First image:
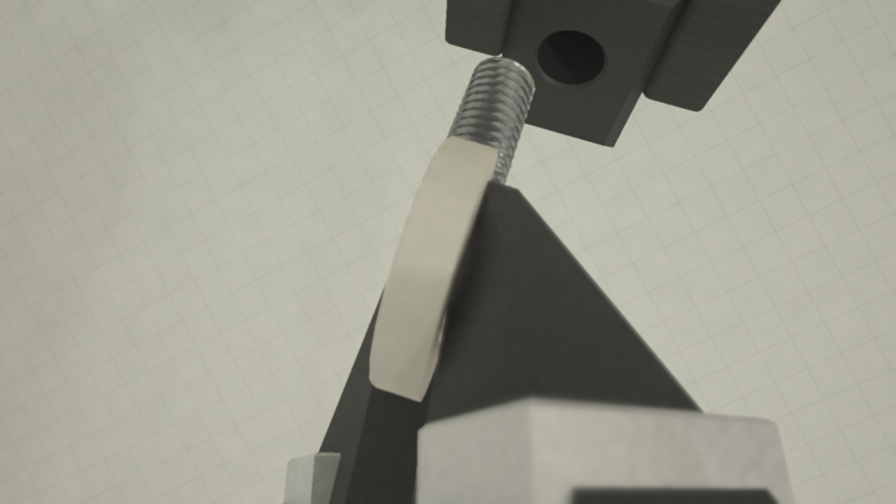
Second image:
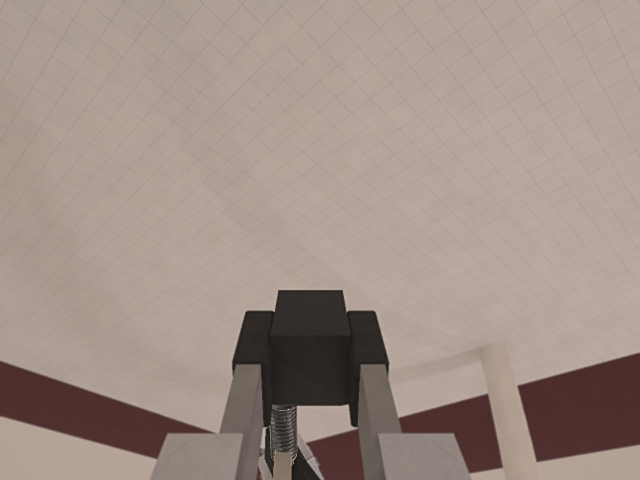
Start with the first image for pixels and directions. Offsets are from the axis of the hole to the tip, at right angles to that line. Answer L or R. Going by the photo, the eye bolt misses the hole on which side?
L
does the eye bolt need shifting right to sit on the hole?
yes
